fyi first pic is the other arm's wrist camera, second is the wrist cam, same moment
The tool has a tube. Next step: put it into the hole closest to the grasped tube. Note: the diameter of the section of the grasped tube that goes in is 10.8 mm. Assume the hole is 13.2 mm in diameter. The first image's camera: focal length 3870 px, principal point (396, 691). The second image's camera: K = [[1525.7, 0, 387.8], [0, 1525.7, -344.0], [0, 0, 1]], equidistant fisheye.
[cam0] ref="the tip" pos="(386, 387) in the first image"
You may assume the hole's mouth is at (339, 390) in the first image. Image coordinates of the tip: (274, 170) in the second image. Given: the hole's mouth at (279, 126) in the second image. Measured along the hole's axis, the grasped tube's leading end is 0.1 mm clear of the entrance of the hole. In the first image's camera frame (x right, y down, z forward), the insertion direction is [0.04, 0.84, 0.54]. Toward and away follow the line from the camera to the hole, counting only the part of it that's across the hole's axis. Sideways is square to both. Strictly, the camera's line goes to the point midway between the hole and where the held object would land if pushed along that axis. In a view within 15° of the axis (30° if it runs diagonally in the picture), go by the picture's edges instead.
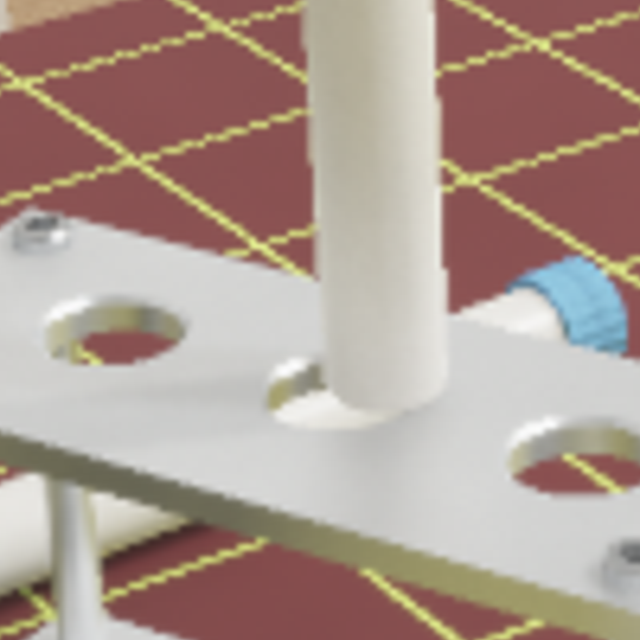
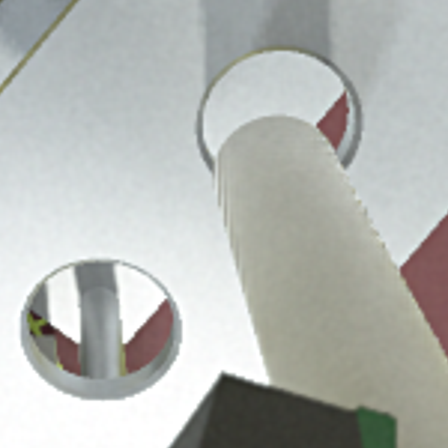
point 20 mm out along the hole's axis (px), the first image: (328, 182)
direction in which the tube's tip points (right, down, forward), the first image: [0.04, 0.84, 0.54]
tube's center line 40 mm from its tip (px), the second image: (359, 379)
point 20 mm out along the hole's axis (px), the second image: (316, 207)
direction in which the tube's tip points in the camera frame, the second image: [-0.20, 0.00, 0.98]
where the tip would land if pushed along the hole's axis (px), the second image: (274, 170)
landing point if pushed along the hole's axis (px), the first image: (386, 388)

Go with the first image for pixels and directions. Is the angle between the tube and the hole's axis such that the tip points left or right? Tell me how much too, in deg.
0 degrees

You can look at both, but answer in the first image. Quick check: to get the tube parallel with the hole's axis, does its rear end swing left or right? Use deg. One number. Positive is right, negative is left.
0

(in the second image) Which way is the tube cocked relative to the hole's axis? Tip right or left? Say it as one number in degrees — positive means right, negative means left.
0

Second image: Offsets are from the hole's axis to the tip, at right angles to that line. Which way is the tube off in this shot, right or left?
It's off to the left.
